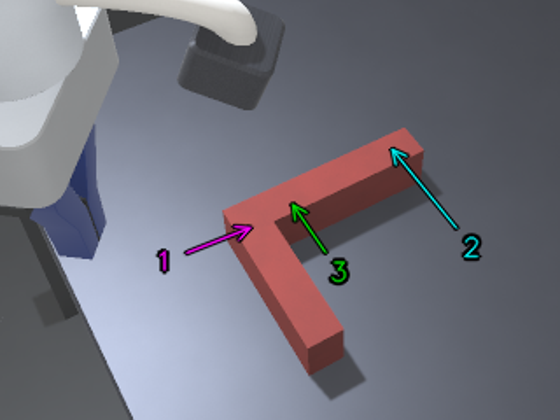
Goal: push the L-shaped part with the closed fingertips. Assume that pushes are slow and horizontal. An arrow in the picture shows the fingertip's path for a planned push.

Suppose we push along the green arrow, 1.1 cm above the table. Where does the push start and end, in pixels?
From (325, 252) to (293, 205)

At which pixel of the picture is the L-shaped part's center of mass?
(313, 232)

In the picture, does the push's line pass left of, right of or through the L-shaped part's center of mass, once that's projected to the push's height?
Through it

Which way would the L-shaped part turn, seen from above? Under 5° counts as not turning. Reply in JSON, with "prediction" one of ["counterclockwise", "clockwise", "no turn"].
{"prediction": "no turn"}
